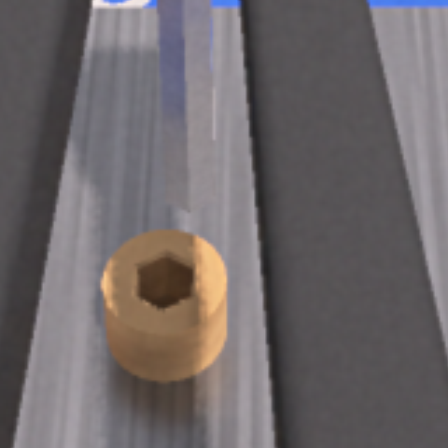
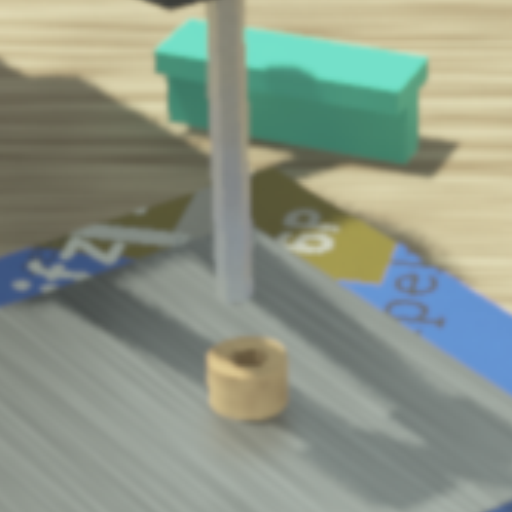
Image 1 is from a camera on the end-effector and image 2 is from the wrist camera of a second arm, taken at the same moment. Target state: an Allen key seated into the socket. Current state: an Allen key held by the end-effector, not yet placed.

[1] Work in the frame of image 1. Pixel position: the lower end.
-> (190, 192)
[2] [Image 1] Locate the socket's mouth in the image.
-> (164, 280)
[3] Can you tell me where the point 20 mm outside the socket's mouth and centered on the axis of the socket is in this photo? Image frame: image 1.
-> (157, 123)
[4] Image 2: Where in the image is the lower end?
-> (234, 296)
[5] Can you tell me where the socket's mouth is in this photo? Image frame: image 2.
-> (247, 356)
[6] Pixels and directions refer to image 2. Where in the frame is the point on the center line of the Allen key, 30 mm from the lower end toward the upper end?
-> (227, 81)
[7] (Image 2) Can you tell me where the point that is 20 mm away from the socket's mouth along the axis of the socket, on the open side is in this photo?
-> (243, 222)
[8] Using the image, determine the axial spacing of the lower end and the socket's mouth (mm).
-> 10.4 mm
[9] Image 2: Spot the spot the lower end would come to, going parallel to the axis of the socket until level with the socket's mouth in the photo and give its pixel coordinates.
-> (236, 365)
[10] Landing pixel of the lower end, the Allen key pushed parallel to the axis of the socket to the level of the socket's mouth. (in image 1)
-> (193, 271)
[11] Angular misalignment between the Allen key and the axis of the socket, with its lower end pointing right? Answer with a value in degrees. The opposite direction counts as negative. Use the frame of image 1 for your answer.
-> 0.0
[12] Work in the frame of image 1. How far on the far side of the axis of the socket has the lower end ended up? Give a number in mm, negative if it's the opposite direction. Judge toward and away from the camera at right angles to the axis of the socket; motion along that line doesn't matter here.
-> +0.8
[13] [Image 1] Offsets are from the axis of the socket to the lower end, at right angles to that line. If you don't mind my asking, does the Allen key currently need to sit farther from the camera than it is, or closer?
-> closer
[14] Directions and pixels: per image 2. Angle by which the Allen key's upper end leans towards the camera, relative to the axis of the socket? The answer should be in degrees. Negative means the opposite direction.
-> 0.0
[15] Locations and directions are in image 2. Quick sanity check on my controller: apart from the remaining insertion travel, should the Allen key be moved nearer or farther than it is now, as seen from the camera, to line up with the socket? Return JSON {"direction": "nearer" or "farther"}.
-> {"direction": "farther"}
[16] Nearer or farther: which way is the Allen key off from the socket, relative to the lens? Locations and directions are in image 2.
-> Nearer
